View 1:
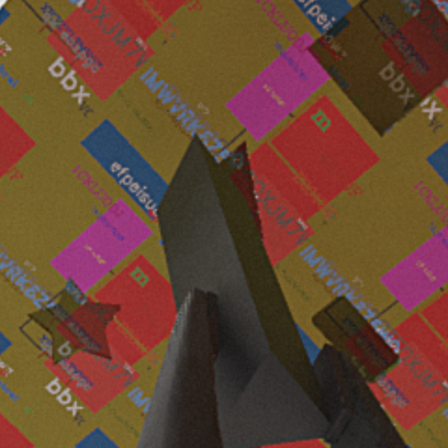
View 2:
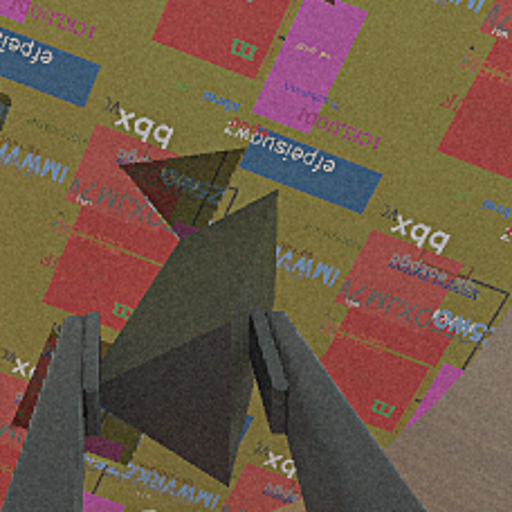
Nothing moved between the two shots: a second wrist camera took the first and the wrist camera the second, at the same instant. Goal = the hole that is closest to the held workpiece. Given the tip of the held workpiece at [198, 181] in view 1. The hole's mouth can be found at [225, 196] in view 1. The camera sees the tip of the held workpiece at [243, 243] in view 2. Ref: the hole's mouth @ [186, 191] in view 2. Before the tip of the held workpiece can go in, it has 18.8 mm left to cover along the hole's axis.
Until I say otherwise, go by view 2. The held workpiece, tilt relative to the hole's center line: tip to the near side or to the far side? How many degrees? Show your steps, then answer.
Tip at [243, 243]
50 mm back along its center line: [213, 316]
If it were straight, that would be at [274, 362]
The difference has a component of 52.3 px to the near side
At about 5.76 px/mm, that's 52.3 / 5.76 = 9.1 mm
Its back end leans asin(9.1 / 50) = 10° that way, so its tip points to the far side
Answer: 10 deg to the far side

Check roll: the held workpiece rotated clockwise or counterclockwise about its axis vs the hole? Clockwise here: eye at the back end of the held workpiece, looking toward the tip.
Counterclockwise

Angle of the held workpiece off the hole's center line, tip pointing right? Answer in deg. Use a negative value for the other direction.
9

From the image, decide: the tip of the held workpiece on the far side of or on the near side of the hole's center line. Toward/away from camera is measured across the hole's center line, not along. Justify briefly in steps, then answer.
View 2: tip at [243, 243], hole at [186, 191]
View 1: tip at [198, 181], hole at [225, 196]
Let g be the gap along the axis, d the offset away from view 2's camera, and s the offset to the right in view 2
s ≈ 9.1 mm
In view 2 it looks 11.8 mm out along the axis: 0.33 g + 0.94 d - 0.05 s = 11.8
In view 1 it looks -4.9 mm out along the axis: 0.24 g - 0.87 d - 0.43 s = -4.9
Solving: g = 19.0 mm, d = 6.4 mm
Answer: Far side

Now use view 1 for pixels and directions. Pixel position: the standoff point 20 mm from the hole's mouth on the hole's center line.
[229, 216]

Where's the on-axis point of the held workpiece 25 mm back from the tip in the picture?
[214, 230]

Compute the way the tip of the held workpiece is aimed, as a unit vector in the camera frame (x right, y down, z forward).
[-0.07, -0.51, 0.85]

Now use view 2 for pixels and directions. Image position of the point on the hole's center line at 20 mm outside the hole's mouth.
[191, 225]

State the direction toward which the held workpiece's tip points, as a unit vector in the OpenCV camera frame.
[0.29, -0.24, 0.93]

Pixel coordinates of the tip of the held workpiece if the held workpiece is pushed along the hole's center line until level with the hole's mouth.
[234, 210]

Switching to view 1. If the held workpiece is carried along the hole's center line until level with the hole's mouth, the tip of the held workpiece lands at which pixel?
[197, 165]
